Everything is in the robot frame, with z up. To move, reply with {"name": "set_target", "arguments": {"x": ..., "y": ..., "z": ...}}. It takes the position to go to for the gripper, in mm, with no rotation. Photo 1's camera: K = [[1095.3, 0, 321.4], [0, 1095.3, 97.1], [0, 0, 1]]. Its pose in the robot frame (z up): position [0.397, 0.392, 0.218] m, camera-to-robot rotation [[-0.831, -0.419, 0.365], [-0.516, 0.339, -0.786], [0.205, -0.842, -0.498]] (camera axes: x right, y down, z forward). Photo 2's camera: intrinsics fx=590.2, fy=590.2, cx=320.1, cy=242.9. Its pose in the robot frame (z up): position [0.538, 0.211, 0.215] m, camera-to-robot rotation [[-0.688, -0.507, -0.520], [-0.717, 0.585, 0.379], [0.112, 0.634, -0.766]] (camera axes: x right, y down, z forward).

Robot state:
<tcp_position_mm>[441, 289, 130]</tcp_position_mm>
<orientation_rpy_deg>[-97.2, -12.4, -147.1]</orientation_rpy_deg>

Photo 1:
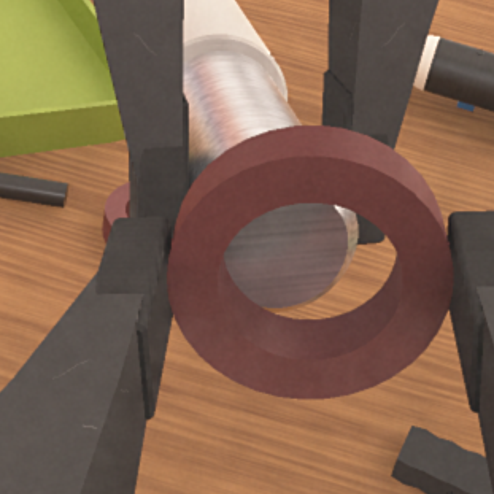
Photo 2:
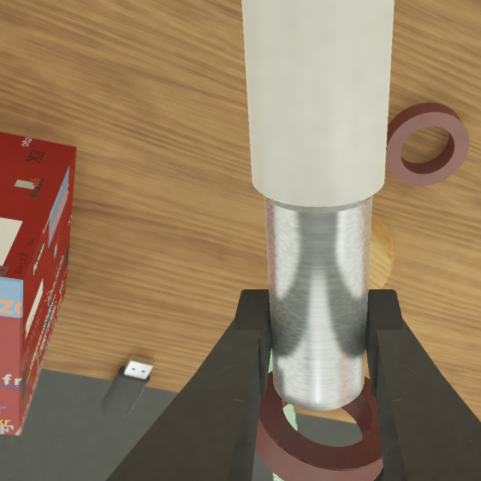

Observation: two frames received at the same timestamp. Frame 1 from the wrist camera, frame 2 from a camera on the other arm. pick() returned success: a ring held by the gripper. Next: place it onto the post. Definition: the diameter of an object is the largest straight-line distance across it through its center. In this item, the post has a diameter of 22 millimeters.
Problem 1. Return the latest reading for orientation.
[-97.2, -12.4, -147.1]
